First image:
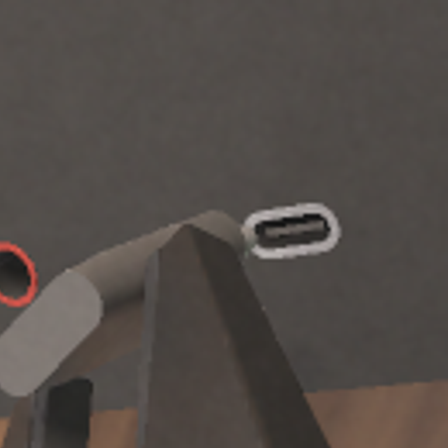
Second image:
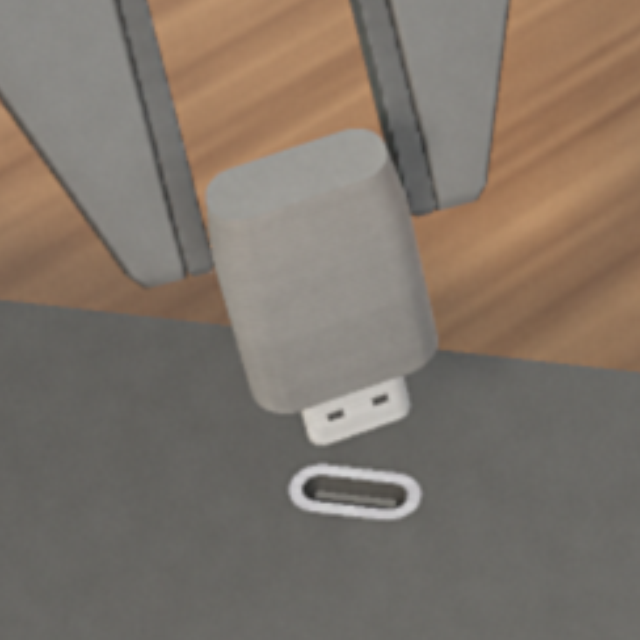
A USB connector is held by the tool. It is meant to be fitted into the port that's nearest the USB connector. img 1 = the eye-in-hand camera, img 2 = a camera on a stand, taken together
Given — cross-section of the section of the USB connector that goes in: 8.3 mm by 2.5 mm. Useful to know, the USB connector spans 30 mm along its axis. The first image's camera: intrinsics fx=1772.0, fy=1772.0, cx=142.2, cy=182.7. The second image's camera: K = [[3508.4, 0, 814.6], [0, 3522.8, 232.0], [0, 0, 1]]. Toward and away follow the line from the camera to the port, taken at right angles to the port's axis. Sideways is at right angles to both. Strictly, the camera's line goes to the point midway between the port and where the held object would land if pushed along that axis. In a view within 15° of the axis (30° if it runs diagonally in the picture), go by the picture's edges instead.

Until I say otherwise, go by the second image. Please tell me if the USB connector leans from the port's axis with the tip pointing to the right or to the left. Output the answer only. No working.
right
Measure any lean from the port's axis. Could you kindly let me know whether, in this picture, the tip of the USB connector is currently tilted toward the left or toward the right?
The tip is tilted toward the right.
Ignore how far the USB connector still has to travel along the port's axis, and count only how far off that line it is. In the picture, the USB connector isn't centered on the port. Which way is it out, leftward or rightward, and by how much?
Rightward, 1 mm
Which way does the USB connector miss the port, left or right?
right
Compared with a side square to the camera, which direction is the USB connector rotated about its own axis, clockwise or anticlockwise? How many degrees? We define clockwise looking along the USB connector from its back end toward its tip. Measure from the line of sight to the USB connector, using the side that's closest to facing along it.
6 degrees anticlockwise
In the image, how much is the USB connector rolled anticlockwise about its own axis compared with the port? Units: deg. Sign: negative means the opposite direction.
30
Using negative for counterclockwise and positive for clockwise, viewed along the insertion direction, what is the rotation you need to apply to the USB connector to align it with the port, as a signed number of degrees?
+30°
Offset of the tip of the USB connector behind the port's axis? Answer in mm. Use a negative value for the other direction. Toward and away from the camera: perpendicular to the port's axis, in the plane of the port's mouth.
-1
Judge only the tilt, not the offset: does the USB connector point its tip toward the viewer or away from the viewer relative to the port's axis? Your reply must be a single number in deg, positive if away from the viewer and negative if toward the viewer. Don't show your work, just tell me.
6
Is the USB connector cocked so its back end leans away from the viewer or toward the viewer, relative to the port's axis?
toward
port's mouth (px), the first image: (291, 231)
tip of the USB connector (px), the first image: (227, 256)
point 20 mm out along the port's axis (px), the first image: (186, 302)
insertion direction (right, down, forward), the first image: [0.53, -0.29, 0.79]
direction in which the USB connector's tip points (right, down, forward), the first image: [0.53, -0.17, 0.83]
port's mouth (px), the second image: (355, 492)
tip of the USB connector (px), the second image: (359, 421)
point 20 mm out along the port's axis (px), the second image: (333, 318)
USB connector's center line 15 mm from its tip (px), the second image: (329, 302)
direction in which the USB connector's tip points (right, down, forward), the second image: [0.05, 0.64, 0.77]
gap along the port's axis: 10 mm
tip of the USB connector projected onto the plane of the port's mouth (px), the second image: (369, 503)
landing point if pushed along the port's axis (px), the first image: (276, 224)
